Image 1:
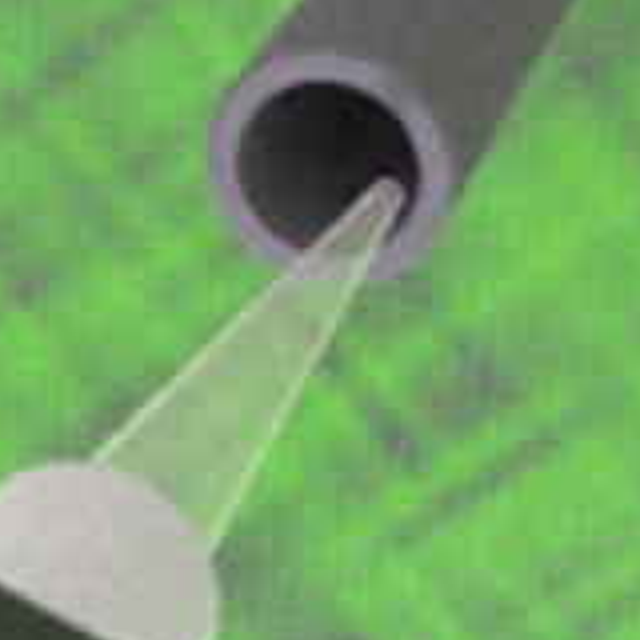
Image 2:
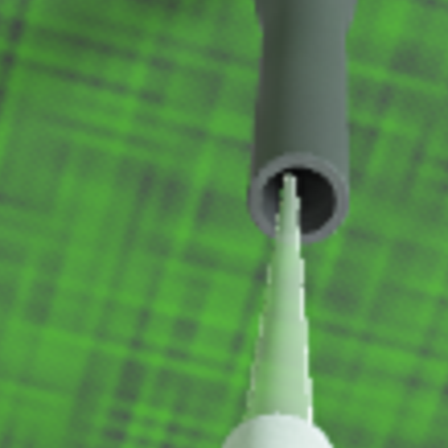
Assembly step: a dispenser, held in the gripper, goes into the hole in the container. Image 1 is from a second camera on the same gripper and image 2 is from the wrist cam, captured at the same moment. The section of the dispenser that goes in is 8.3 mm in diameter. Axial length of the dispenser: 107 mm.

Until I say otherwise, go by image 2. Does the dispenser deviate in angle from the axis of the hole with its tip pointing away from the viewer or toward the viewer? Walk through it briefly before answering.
Tip at [289, 179]
30 mm back along its center line: [283, 312]
If it were straight, that would be at [284, 304]
The difference has a component of 7.9 px away from the viewer
At about 6.87 px/mm, that's 7.9 / 6.87 = 1.1 mm
Its rear end leans asin(1.1 / 30) = 2° that way, so its tip points toward the viewer
Answer: toward
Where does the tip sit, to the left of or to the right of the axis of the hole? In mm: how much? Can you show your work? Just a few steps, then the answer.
Tip at [289, 179], hole at [298, 201]
Gap along the axis ≈ 0.2 mm
Pushed straight in, it lands at [289, 178]
Its miss has a component of 9.3 px to the left
Scale that way ≈ 6.84 px/mm
Offset = 9.3 / 6.84 = 1.4 mm
Answer: left, 1.4 mm
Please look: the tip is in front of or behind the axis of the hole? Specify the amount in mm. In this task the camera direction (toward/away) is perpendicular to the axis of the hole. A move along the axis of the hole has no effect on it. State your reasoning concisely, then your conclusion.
Image 2: tip at [289, 179], hole at [298, 201]
Image 1: tip at [389, 192], hole at [328, 169]
Let g be the gap along the axis, d the offset away from image 2's camera, and s the offset to the right in image 2
s ≈ -1.4 mm
In image 2 it looks -3.0 mm out along the axis: 0.52 g + 0.85 d = -3.0
In image 1 it looks 3.8 mm across the axis (right is positive): -1.0 d - 0.07 s = 3.8
Solving: g = 0.3 mm, d = -3.7 mm
Answer: in front, 3.7 mm
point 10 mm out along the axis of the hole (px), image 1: [286, 231]
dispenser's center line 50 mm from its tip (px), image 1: [123, 540]
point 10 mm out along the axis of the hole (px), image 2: [296, 239]
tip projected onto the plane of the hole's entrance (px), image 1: [390, 191]
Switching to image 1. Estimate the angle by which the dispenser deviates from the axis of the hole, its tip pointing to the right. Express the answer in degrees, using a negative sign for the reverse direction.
2
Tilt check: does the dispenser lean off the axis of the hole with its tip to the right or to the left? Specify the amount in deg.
right, 2 deg
